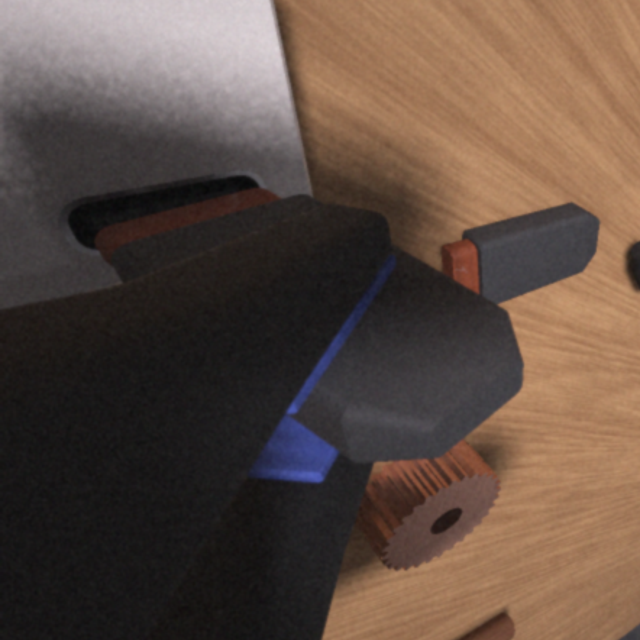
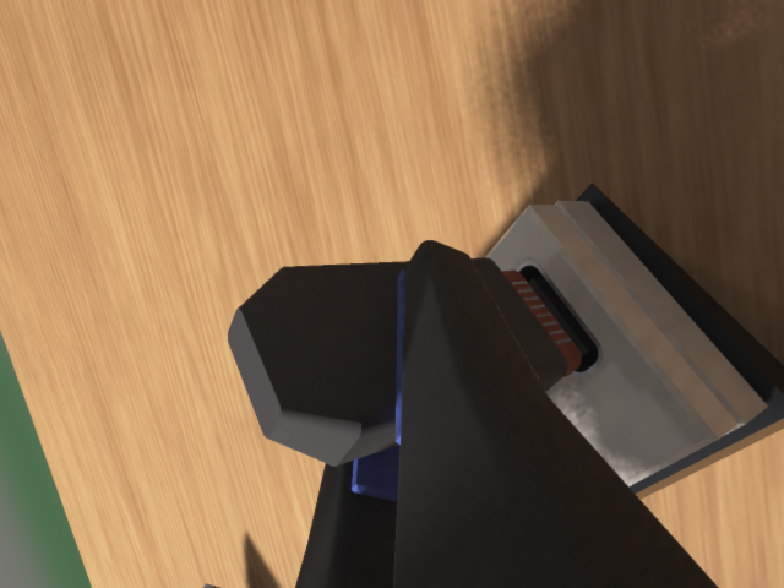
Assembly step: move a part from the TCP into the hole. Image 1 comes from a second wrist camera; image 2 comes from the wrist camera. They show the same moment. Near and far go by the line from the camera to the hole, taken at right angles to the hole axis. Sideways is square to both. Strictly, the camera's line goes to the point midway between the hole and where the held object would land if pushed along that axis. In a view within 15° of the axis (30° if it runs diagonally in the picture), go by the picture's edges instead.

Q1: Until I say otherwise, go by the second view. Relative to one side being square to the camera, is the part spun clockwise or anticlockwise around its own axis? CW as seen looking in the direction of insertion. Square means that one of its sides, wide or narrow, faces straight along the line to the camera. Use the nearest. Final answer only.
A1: Anticlockwise

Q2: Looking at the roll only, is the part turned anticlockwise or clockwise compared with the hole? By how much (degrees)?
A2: Anticlockwise, 2°

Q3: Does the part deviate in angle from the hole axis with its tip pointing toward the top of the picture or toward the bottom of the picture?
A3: Down

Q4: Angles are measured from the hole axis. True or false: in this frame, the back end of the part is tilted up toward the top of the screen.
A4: True

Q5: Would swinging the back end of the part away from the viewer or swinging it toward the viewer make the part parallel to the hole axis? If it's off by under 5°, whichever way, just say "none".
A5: none

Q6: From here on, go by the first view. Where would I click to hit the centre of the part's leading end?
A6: (196, 224)

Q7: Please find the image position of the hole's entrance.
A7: (177, 210)

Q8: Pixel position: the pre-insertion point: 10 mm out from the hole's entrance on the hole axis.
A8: (227, 244)

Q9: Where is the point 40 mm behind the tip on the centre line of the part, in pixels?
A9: (439, 379)

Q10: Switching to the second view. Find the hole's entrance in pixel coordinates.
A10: (553, 317)

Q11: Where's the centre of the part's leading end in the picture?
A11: (538, 321)

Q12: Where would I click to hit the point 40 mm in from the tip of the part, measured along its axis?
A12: (306, 362)

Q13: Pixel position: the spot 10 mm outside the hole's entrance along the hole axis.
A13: (514, 326)

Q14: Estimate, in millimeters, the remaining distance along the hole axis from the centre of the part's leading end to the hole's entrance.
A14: 4.1 mm

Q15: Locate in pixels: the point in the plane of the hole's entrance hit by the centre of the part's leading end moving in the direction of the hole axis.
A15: (553, 317)

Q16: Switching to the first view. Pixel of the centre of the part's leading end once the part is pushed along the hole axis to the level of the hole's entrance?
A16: (176, 210)
